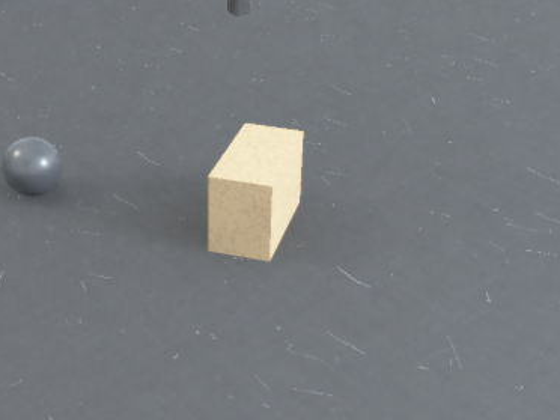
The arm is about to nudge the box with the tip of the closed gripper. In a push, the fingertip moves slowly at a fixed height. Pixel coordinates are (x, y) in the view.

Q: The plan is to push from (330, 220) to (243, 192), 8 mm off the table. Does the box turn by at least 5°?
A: Yes

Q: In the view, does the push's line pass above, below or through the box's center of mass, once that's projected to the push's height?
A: Above it

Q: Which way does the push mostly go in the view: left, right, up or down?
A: left
